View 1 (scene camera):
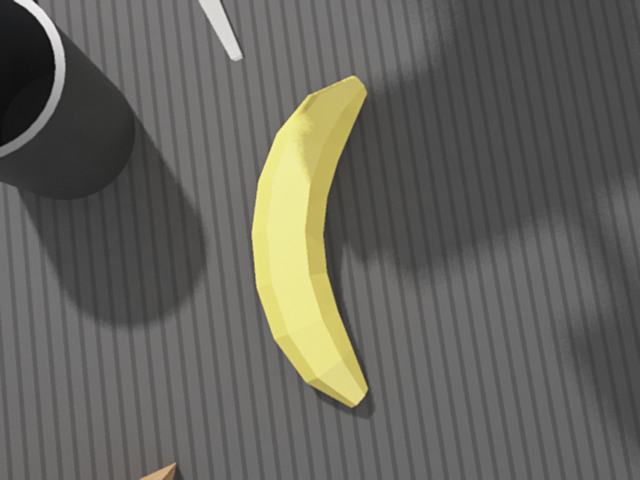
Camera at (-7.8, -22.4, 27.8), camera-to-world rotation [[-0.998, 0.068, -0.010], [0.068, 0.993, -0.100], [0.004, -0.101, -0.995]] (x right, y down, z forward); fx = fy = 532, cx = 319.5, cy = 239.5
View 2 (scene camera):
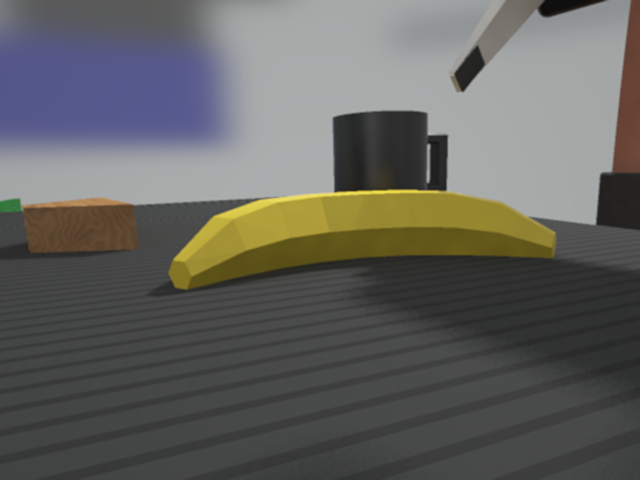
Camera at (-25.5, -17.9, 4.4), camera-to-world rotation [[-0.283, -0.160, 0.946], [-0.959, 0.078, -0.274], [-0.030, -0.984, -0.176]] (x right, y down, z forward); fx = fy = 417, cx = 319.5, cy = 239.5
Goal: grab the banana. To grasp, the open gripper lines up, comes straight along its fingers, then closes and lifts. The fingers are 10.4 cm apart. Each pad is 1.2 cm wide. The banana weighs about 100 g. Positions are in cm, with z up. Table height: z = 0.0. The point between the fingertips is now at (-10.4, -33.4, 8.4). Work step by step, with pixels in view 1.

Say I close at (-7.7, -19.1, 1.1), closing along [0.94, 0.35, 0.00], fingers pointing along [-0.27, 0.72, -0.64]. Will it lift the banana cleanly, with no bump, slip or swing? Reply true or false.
Open fingertips: (224, 405) and (416, 317)
Their height above the table: 1.1 cm
Way in: clear.
The fingers overlap it by 3.6 cm from their tips.
Width at the pads: 3.0 cm
Once gripped, the pads press on it about 15° from head-on.
Weight: about 100 g
Center of mass: (304, 234)
The pads can hold that.
Answer: true
